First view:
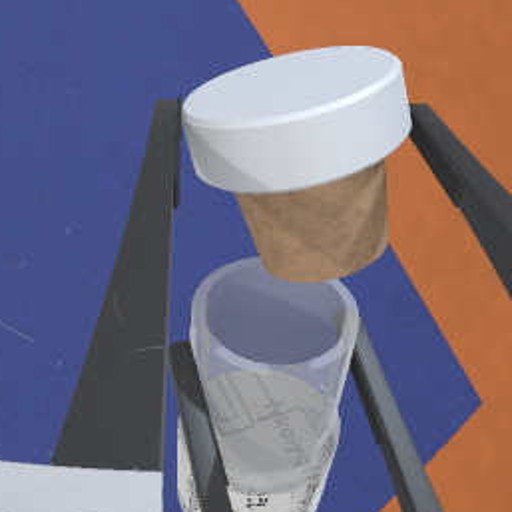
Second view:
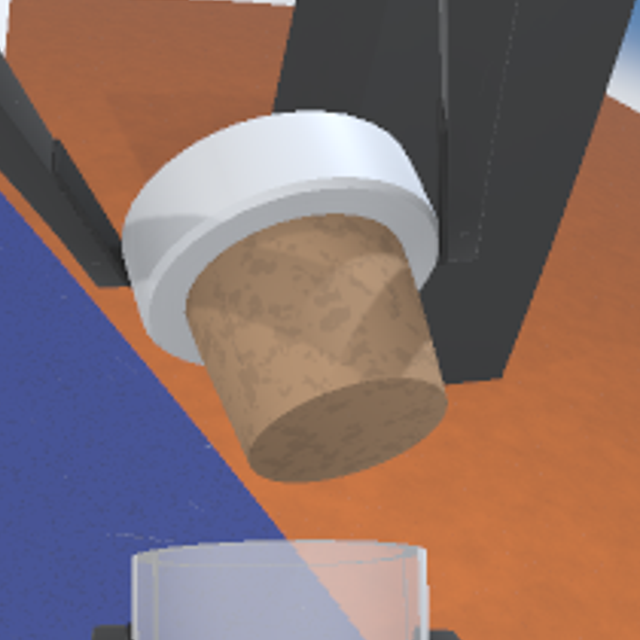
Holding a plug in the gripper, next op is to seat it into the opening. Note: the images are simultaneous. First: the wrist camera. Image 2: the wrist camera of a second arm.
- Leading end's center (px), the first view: (324, 246)
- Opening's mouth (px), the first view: (275, 310)
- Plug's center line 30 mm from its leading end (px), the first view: (296, 117)
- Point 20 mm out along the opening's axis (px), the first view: (284, 242)
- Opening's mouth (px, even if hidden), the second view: (278, 555)
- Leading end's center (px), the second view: (349, 434)
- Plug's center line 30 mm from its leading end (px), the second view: (283, 254)
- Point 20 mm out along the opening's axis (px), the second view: (273, 402)
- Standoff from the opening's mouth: 16.0 mm
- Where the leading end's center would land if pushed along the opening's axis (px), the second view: (353, 555)
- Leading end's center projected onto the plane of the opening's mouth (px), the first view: (315, 299)
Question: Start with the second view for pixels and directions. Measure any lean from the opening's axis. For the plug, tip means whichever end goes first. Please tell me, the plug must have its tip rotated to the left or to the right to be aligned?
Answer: To the left.
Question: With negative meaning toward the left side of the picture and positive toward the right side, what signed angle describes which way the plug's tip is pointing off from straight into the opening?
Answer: +15°
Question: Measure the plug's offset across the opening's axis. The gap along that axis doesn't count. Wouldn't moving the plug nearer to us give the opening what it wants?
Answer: Yes
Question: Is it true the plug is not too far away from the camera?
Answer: No
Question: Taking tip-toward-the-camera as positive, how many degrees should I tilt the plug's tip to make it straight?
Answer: -14 degrees
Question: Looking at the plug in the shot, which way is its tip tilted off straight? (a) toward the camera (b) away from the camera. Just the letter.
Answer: a
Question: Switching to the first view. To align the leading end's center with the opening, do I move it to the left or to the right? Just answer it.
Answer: Left
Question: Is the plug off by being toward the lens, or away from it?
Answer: Away from the lens, 5.4 mm.
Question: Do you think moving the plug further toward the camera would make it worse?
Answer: No
